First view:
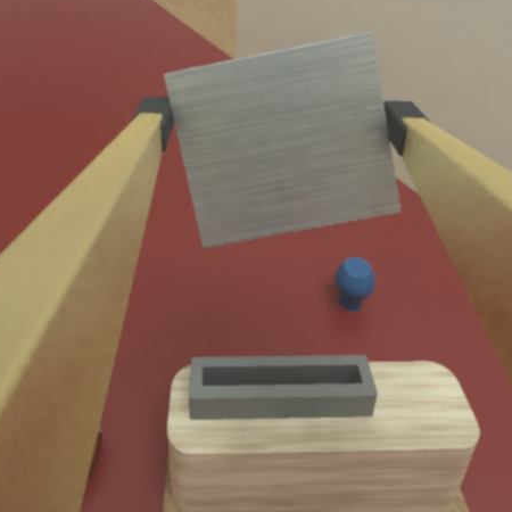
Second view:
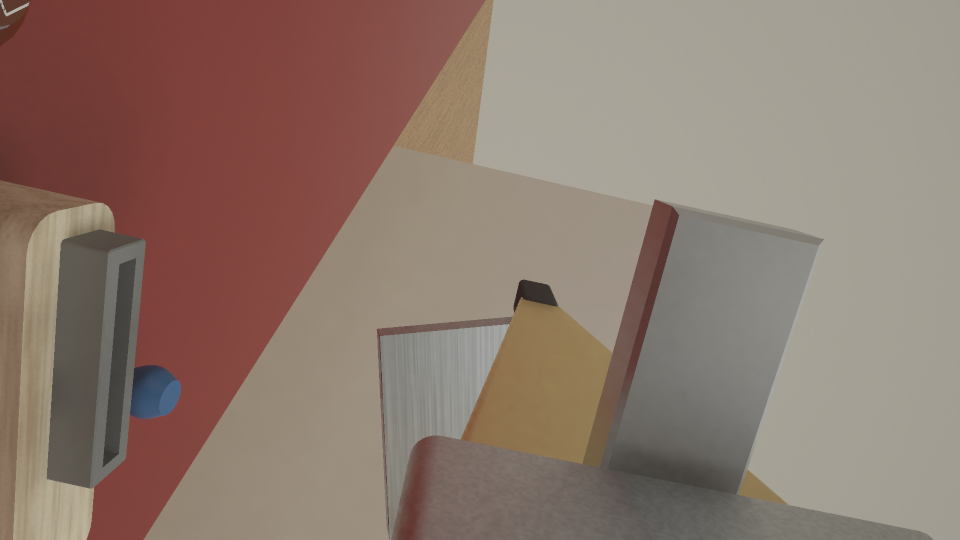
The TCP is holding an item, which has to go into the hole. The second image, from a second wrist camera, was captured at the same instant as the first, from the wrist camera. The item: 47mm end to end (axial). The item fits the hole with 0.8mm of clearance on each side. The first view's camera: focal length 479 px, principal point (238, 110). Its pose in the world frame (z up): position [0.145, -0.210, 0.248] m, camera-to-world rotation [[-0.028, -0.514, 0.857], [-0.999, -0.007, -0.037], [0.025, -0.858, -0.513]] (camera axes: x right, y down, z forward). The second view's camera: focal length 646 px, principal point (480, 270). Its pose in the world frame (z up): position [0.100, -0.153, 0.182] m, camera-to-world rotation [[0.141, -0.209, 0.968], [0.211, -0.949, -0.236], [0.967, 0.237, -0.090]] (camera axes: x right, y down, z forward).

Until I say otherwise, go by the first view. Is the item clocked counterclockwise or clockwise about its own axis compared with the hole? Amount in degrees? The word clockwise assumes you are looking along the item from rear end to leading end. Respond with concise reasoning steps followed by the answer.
Across its leading end, its midline runs from (204, 244) to (398, 208)
Matched to the hole, that would run from (204, 245) to (397, 207)
So it's rolled about 2° clockwise
Answer: Clockwise, 2°
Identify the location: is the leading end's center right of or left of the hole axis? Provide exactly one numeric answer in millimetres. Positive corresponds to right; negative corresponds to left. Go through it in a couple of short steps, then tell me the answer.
Leading end at (300, 226), hole at (281, 375)
Gap along the axis ≈ 68.4 mm
Pushed straight in, it lands at (284, 393)
Its miss has a component of 4.1 px right
Scale that way ≈ 3.03 px/mm
Offset = 4.1 / 3.03 = 1.4 mm
Answer: 1.4
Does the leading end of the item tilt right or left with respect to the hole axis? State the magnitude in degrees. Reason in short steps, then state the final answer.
Leading end at (300, 226)
30 mm back along its center line: (279, 118)
If it were straight, that would be at (309, 127)
The difference has a component of 32.2 px left
At about 4.03 px/mm, that's 32.2 / 4.03 = 8.0 mm
Its rear end leans asin(8.0 / 30) = 15° that way, so its leading end points right
Answer: Right, 15°
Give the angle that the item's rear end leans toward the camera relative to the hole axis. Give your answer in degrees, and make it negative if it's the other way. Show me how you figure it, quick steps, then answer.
If it were straight, the item would be seen about 52° from end-on
It's seen about 67° from end-on
Its rear end leans 67 - 52 = 15° away from the camera, so its leading end points toward the camera
Answer: -15
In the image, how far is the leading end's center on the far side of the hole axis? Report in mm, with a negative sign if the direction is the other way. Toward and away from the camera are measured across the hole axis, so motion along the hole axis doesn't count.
-6.2
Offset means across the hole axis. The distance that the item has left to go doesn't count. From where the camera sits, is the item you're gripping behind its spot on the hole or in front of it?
In front
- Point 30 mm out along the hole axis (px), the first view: (287, 311)
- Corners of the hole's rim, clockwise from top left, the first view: (202, 366), (357, 364), (363, 383), (201, 385)
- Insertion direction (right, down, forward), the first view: [-0.02, 0.90, 0.43]
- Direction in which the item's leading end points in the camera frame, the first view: [0.20, 0.97, 0.14]
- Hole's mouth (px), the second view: (119, 364)
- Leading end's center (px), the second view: (383, 436)
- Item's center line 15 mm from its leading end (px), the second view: (444, 428)
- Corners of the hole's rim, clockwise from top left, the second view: (119, 264), (136, 257), (118, 453), (102, 467)
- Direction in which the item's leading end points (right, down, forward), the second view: [-0.97, 0.07, -0.24]
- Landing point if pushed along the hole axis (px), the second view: (103, 375)
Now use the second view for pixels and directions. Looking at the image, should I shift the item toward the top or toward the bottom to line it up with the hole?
Shift it toward the top of the image.
